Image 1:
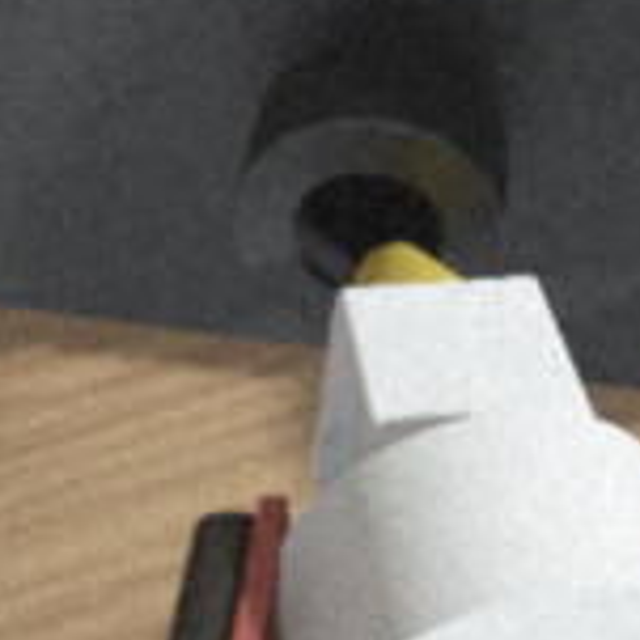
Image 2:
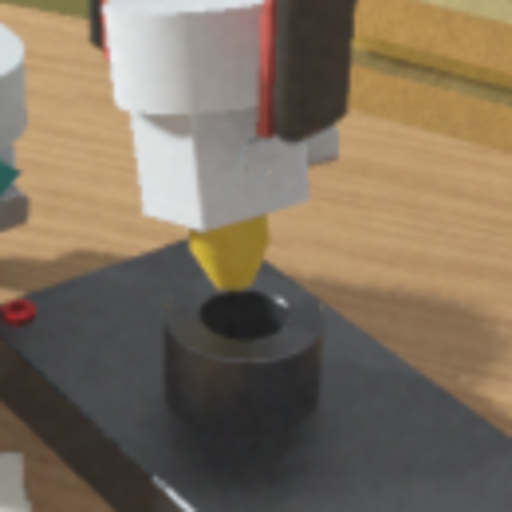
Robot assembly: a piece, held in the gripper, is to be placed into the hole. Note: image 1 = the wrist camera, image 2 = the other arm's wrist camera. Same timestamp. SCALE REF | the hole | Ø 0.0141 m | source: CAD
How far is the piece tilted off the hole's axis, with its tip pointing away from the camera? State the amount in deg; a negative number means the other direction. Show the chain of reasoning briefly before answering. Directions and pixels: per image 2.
If it were straight, the piece would be seen about 57° from end-on
It's seen about 73° from end-on
Its tail end leans 73 - 57 = 16° away from the camera, so its tip points toward the camera
So: -16
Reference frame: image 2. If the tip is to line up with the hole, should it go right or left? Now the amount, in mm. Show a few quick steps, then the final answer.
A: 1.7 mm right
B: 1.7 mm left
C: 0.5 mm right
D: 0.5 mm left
Tip at (234, 284), hole at (244, 314)
Gap along the axis ≈ 4.3 mm
Pushed straight in, it lands at (233, 307)
Its miss has a component of 10.9 px left
Scale that way ≈ 6.37 px/mm
Offset = 10.9 / 6.37 = 1.7 mm
So: A
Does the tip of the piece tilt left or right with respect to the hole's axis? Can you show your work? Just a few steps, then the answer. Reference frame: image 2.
Tip at (234, 284)
30 mm back along its center line: (215, 94)
If it were straight, that would be at (239, 111)
The difference has a component of 24.8 px left
At about 6.75 px/mm, that's 24.8 / 6.75 = 3.7 mm
Its tail end leans asin(3.7 / 30) = 7° that way, so its tip points right
So: Right
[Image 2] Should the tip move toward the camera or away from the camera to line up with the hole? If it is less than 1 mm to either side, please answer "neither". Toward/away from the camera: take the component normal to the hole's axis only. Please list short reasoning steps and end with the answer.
Image 2: tip at (234, 284), hole at (244, 314)
Image 1: tip at (391, 268), hole at (367, 236)
Let g be the gap along the axis, d the offset away from image 2's camera, and s the offset to the right in image 2
s ≈ -1.7 mm
In image 2 it looks 4.6 mm out along the axis: 0.83 g + 0.55 d = 4.6
In image 1 it looks 2.5 mm across the axis (right is positive): 0.79 d - 0.61 s = 2.5
Solving: g = 4.3 mm, d = 1.9 mm
So: Toward
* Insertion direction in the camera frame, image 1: [0.01, -0.50, 0.86]
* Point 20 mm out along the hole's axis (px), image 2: (248, 203)
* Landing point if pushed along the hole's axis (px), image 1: (395, 238)
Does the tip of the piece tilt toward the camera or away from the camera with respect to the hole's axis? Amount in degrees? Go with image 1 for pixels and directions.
4° toward
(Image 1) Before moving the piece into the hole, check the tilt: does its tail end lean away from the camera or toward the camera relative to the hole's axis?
Away
